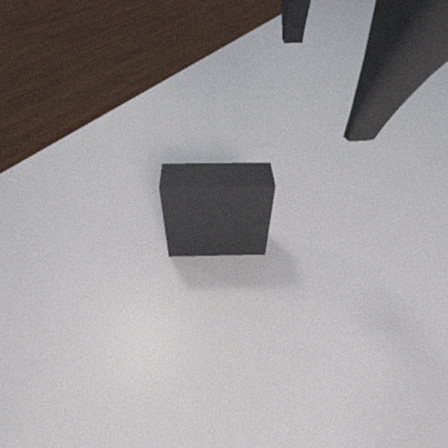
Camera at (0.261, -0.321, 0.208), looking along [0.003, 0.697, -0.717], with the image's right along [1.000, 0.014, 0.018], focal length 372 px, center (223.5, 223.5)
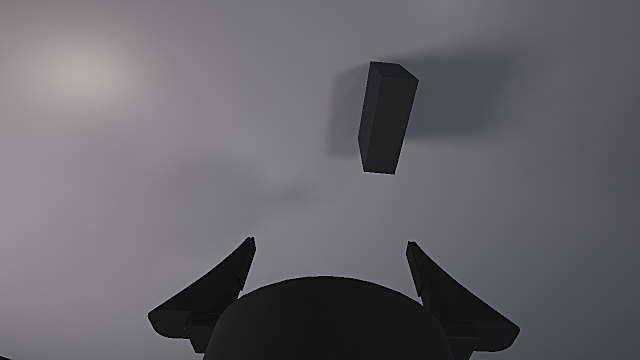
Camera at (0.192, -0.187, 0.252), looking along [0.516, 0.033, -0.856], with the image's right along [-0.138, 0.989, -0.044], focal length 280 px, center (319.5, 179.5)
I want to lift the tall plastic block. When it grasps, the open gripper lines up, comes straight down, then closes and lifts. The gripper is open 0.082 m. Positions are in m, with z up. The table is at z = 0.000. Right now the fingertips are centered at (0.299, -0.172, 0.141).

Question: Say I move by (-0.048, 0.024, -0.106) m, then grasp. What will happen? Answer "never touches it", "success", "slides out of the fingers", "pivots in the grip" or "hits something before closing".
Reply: success
